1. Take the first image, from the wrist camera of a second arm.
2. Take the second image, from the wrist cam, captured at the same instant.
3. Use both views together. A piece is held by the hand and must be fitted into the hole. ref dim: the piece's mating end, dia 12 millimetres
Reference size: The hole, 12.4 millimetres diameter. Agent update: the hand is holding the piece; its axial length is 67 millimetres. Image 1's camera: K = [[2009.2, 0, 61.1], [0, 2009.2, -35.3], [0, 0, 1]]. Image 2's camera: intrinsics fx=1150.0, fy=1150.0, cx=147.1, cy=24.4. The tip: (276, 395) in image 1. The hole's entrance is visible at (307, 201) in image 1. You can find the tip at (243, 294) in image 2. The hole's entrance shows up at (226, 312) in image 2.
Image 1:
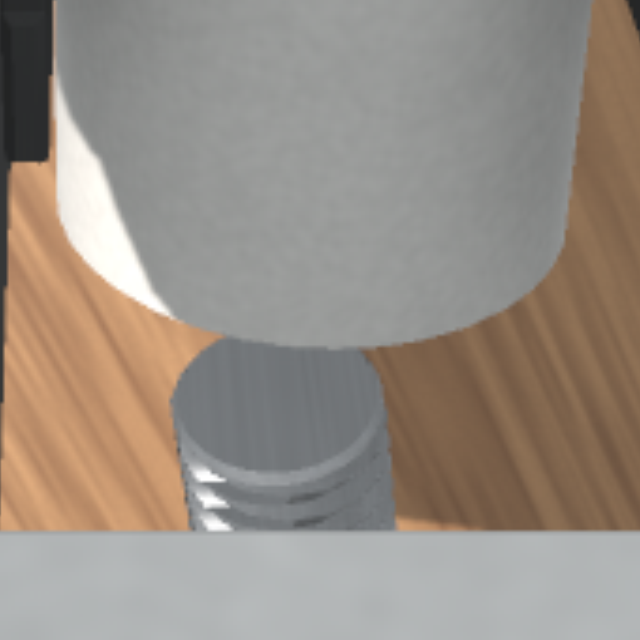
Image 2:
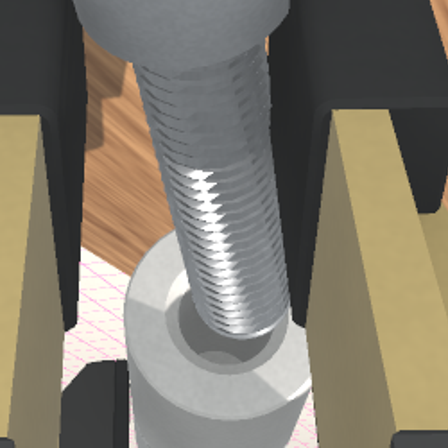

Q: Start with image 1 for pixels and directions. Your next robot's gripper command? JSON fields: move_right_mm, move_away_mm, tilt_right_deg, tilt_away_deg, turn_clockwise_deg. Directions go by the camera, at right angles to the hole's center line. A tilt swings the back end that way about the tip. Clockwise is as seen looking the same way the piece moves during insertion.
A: {"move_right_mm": 1.2, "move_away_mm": 1.7, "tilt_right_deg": -7, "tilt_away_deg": -9, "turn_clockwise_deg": 0}
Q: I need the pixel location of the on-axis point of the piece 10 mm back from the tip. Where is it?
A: (291, 516)
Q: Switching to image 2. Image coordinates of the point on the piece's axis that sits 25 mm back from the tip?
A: (222, 181)
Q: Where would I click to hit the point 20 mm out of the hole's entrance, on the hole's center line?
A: (234, 257)
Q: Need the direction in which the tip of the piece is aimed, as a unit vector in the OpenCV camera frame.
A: [0.15, 0.64, 0.75]
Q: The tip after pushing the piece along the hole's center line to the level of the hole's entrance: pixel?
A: (238, 324)
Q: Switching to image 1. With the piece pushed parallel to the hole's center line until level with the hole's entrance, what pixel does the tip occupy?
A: (284, 217)
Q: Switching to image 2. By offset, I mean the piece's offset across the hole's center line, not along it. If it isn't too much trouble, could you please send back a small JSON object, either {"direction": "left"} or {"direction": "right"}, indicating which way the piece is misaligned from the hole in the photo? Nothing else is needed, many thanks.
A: {"direction": "right"}
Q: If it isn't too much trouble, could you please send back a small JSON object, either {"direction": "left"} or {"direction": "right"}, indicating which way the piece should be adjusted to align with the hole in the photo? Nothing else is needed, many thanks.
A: {"direction": "left"}
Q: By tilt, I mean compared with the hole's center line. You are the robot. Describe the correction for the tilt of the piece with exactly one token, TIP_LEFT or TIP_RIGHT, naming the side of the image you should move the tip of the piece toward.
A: TIP_LEFT
